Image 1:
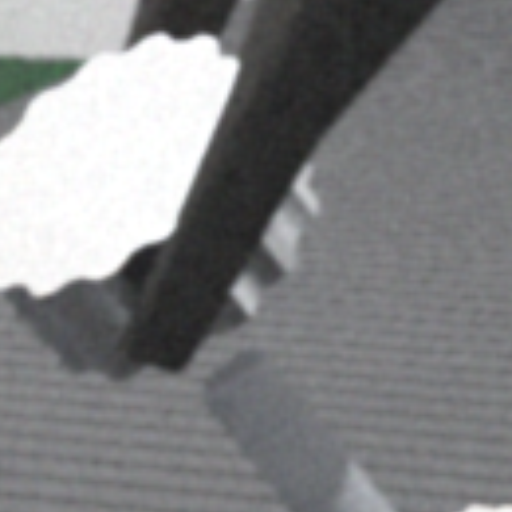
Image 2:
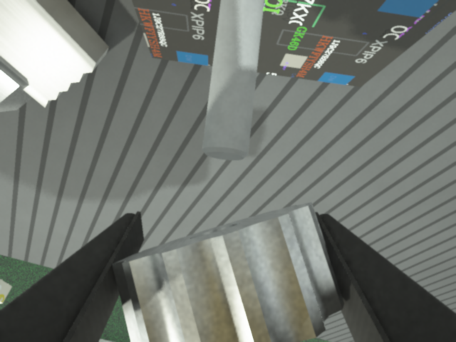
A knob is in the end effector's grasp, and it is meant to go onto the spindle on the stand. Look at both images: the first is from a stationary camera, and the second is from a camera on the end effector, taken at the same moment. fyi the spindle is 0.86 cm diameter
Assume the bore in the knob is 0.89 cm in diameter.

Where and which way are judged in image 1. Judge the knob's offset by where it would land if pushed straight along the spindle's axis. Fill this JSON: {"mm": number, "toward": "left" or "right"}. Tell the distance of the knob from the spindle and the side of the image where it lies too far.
{"mm": 3.0, "toward": "right"}
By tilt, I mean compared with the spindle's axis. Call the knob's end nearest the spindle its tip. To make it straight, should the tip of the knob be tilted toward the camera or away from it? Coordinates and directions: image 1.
The tip should be tilted 23° toward the camera.
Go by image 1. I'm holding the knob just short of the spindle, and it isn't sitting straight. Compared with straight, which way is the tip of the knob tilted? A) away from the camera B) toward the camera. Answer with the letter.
A
